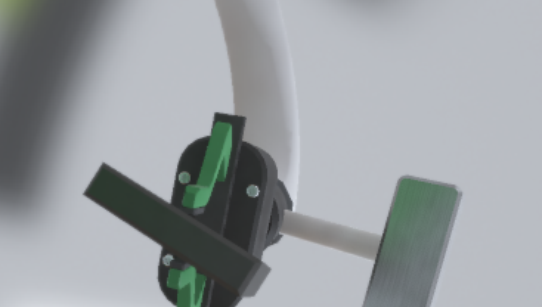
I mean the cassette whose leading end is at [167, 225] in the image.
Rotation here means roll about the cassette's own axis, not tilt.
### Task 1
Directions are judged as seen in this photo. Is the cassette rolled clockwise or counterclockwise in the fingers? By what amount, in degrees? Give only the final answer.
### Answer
clockwise, 19.7°
